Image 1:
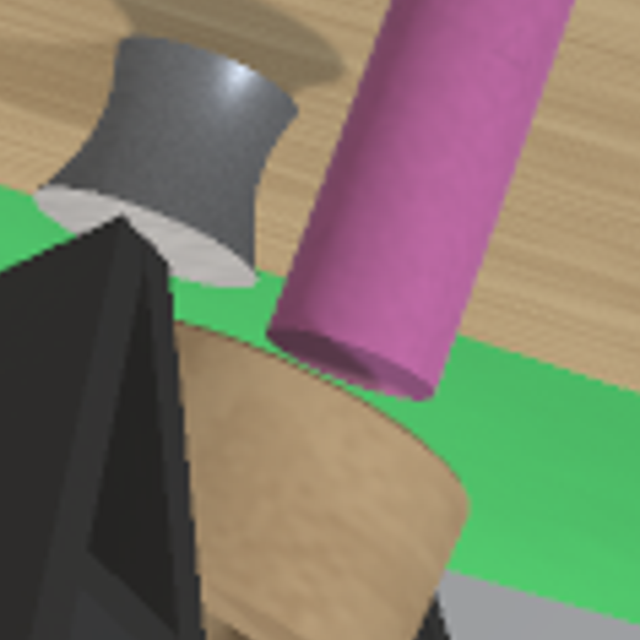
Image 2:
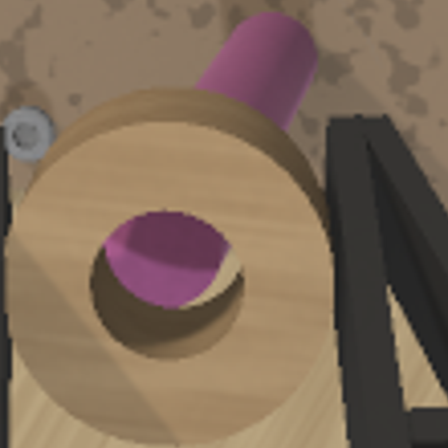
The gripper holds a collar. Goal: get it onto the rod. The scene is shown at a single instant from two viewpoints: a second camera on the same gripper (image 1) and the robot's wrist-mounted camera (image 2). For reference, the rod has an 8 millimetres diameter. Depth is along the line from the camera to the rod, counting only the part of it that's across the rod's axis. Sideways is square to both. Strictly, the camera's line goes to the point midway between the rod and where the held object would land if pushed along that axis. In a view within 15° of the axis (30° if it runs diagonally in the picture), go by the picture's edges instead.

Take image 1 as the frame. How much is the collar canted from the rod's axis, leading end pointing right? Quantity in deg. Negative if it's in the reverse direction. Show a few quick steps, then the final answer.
Leading end at [275, 418]
10 mm back along its center line: [179, 621]
If it were straight, that would be at [195, 632]
The difference has a component of 19.1 px left
At about 23.27 px/mm, that's 19.1 / 23.27 = 0.8 mm
Its back end leans asin(0.8 / 10) = 5° that way, so its leading end points right
=> 5
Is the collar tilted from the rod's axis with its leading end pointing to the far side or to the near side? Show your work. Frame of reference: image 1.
If it were straight, the collar would be seen about 79° from end-on
It's seen about 75° from end-on
Its back end leans 79 - 75 = 4° to the near side, so its leading end points to the far side
=> Far side
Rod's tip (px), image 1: [349, 364]
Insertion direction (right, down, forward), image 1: [0.36, -0.89, 0.28]
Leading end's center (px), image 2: [175, 238]
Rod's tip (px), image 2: [158, 246]
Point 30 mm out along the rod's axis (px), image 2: [57, 415]
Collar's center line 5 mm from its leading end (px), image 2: [171, 261]
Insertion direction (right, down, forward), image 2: [0.18, -0.13, 0.98]
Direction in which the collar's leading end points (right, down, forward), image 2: [0.07, -0.12, 0.99]
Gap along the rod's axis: 3.5 mm
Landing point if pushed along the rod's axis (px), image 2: [184, 222]
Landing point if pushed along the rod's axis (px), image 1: [302, 345]
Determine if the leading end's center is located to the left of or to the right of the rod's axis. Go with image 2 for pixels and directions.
Right
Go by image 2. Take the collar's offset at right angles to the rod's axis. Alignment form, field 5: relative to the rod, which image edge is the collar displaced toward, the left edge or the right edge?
Right edge
